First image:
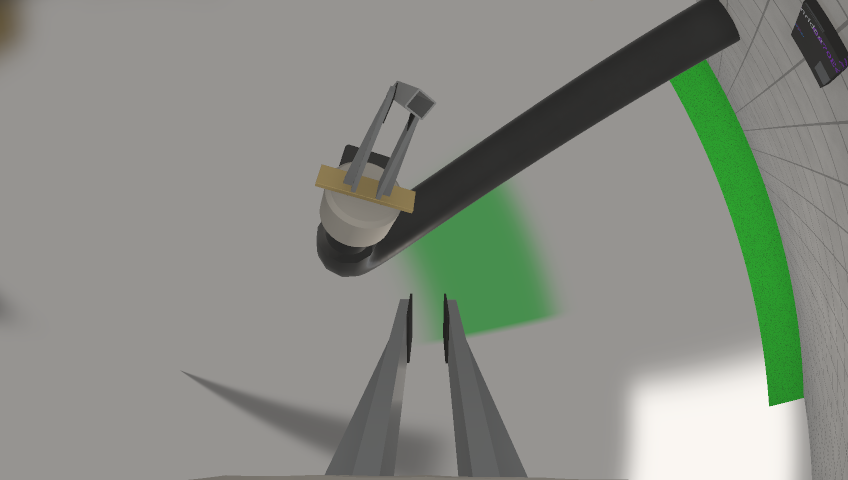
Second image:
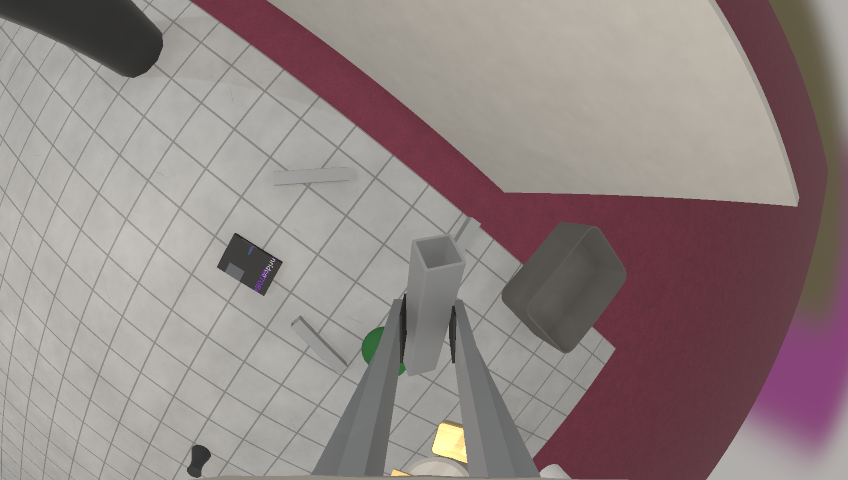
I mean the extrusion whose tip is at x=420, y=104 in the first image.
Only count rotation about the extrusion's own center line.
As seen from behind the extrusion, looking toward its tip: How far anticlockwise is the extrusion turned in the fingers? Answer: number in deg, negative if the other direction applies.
20

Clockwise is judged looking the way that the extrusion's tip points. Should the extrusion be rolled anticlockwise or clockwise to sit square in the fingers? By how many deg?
clockwise, 20°
